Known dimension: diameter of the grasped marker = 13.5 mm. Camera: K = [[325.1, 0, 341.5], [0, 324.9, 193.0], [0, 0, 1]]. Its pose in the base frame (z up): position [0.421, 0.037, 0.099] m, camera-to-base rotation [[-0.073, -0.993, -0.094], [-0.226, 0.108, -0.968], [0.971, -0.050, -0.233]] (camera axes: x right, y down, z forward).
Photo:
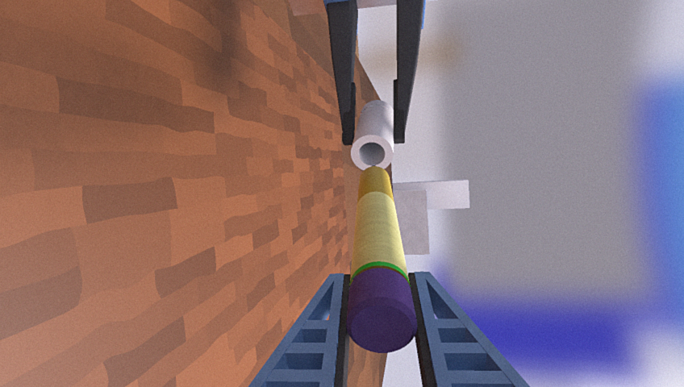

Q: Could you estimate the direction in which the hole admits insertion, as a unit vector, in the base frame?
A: [0.49, -0.87, -0.02]

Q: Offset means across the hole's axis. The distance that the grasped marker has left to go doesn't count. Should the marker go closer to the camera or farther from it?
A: Closer

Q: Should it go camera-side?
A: Yes.

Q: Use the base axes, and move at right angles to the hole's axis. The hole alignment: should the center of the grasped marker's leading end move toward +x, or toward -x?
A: +x

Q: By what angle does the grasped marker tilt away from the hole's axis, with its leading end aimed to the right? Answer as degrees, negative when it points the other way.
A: -3

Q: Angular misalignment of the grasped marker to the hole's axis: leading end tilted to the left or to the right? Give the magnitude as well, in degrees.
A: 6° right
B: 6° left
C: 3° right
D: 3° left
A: D

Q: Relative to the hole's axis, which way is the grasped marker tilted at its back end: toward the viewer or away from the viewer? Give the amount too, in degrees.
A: Toward, 16°

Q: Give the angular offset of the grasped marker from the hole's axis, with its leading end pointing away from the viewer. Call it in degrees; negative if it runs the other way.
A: 16

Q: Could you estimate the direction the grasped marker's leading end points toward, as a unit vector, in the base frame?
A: [0.25, -0.96, -0.12]
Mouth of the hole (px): (371, 154)
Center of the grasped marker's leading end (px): (373, 166)
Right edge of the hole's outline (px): (385, 155)
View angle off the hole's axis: 29°
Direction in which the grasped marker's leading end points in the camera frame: [0.08, -0.35, 0.93]
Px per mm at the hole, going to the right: 1.8
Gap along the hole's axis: 10.5 mm
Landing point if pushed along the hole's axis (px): (374, 156)
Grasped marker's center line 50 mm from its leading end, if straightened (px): (365, 231)
